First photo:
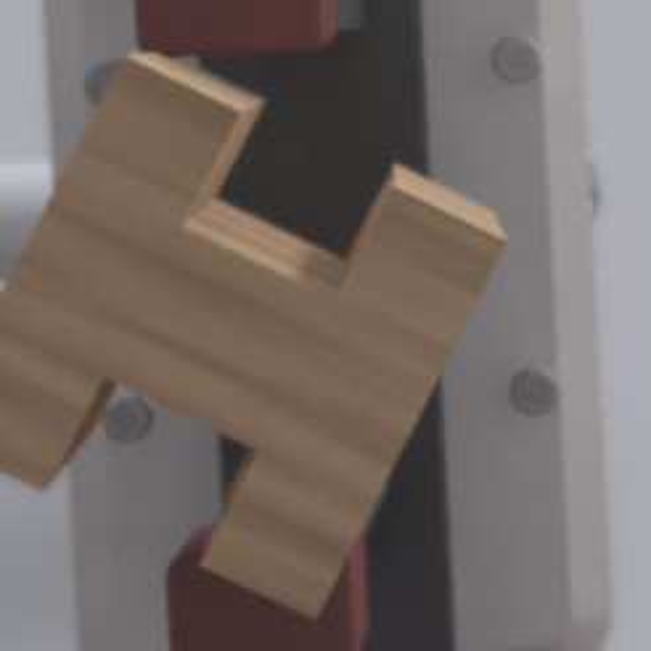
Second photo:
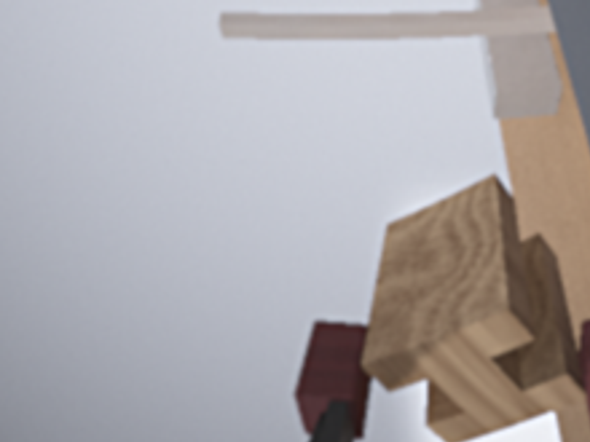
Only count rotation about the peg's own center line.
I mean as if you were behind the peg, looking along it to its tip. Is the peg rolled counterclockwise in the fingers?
Yes
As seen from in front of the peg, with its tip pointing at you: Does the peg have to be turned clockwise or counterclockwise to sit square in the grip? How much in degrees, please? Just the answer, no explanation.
30° counterclockwise
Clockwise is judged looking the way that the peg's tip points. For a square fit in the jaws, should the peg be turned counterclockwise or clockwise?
Clockwise
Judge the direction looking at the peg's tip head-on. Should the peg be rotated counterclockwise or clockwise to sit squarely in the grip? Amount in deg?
30° counterclockwise
